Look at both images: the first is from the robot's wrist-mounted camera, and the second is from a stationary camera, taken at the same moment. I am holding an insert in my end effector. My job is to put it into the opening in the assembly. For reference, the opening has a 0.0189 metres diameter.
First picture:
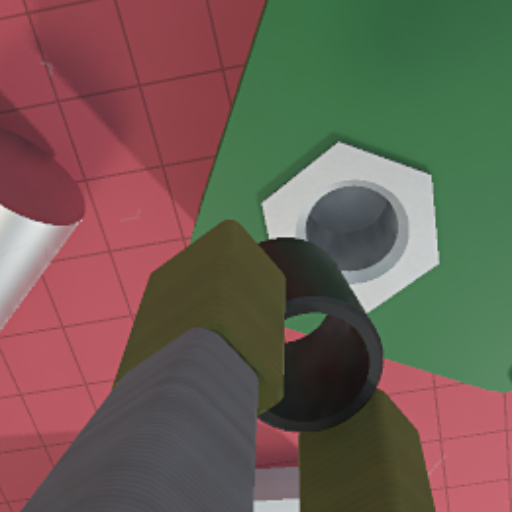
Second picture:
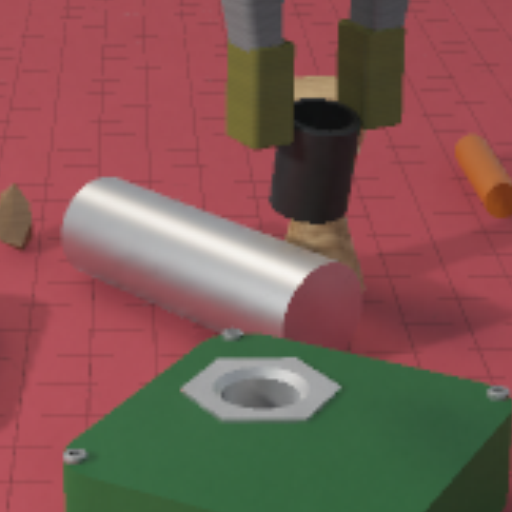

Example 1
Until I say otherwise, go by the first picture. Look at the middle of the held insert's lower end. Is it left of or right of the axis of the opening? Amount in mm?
left, 12.6 mm
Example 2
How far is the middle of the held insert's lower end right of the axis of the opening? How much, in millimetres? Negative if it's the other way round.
-12.6
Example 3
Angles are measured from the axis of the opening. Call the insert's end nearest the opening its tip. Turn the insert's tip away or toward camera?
toward
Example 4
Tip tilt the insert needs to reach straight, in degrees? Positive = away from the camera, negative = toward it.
-7°
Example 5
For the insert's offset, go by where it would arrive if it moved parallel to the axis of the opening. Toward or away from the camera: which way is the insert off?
Toward the camera
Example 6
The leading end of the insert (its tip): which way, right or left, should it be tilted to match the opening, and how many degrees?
Right, 9°
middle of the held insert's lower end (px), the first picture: (283, 297)
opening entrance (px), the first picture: (352, 233)
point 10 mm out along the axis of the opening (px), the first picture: (355, 256)
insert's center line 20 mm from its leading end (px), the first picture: (305, 356)
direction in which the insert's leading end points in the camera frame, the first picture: [-0.15, -0.40, 0.90]
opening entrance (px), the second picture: (260, 387)
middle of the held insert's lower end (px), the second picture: (308, 203)
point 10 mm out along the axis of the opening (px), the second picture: (261, 349)
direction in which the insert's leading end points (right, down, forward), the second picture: [-0.09, 0.85, 0.52]
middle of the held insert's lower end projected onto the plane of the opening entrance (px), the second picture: (304, 366)
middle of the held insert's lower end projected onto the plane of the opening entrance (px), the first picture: (285, 191)
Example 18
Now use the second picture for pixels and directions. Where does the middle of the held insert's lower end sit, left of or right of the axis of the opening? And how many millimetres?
right, 10.4 mm
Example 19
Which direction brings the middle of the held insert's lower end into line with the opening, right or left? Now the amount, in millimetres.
left, 10.4 mm
